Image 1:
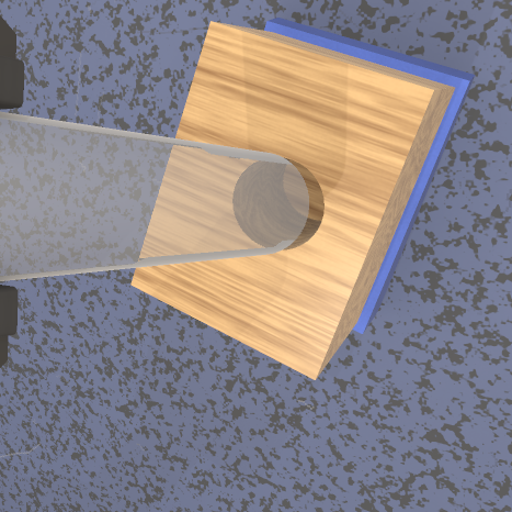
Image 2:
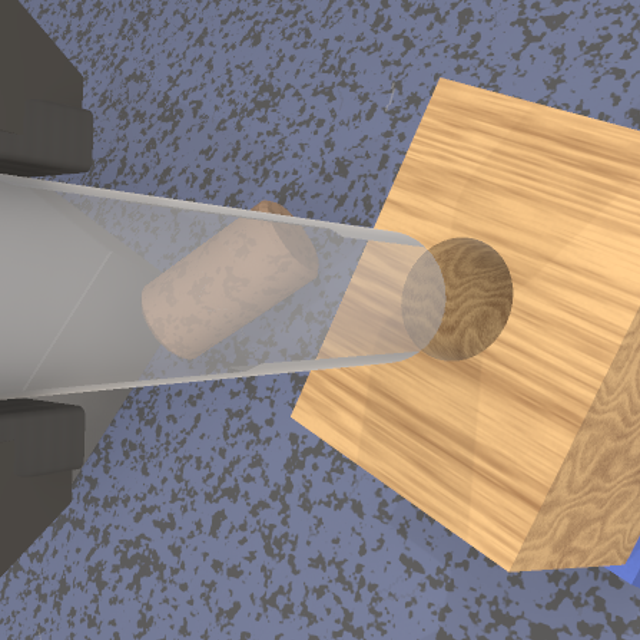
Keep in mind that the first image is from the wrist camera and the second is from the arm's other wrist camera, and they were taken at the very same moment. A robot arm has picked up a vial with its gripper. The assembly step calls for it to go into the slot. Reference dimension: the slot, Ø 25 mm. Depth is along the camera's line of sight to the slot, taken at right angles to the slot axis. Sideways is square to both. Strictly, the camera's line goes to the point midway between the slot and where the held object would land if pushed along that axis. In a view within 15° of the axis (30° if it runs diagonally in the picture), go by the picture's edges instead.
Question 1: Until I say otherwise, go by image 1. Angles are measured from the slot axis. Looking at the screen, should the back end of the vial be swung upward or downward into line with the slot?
downward
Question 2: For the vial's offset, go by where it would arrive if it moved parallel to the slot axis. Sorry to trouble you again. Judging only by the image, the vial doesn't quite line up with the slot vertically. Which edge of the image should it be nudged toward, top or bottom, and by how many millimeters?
Bottom, 2 mm
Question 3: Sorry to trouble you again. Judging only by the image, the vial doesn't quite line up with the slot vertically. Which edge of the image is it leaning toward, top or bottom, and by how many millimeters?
Top, 2 mm
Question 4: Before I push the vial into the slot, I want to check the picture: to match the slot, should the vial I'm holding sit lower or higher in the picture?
lower
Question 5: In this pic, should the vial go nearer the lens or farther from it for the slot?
Farther
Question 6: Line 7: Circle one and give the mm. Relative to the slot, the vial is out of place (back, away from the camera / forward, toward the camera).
Forward, toward the camera, 4 mm
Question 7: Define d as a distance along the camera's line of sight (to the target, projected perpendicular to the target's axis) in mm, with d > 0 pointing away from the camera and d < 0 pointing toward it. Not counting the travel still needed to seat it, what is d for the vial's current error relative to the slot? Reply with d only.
-4
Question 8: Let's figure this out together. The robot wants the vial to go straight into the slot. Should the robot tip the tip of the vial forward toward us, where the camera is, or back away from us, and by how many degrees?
Back away from us, 3.0 degrees.
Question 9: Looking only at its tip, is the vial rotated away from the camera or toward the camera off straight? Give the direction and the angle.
Toward the camera, 3.0°
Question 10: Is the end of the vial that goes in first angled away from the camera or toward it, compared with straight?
toward
